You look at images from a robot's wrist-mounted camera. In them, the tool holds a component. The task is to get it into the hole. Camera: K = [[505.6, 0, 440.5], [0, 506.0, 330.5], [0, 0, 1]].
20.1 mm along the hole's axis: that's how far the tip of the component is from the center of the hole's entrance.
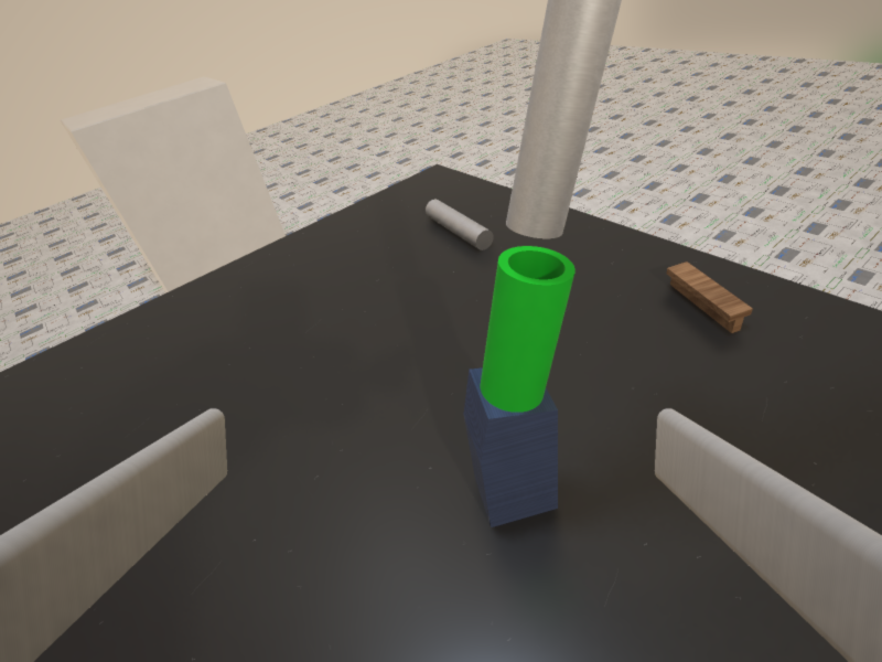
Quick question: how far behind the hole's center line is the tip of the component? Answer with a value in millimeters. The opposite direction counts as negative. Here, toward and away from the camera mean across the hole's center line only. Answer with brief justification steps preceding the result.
Tip at [534, 227], hole at [536, 264]
Gap along the axis ≈ 20.1 mm
Pushed straight in, it lands at [526, 267]
Its miss has a component of 4.5 px toward the viewer
Scale that way ≈ 1.06 px/mm
Offset = 4.5 / 1.06 = 4.2 mm
Answer: -4.2

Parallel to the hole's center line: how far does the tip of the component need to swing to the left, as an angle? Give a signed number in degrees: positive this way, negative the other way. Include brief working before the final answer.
Tip at [534, 227]
50 mm back along its center line: [561, 104]
If it were straight, that would be at [556, 106]
The difference has a component of 4.2 px to the right
At about 2.65 px/mm, that's 4.2 / 2.65 = 1.6 mm
Its tail end leans asin(1.6 / 50) = 2° that way, so its tip points to the left
Answer: -2

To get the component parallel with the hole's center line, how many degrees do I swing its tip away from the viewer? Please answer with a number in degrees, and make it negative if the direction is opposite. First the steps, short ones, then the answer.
Tip at [534, 227]
50 mm back along its center line: [561, 104]
If it were straight, that would be at [556, 106]
The difference has a component of 3.3 px away from the viewer
At about 0.63 px/mm, that's 3.3 / 0.63 = 5.2 mm
Its tail end leans asin(5.2 / 50) = 6° that way, so its tip points toward the viewer
Answer: 6
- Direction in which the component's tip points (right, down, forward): [-0.11, 0.84, 0.53]
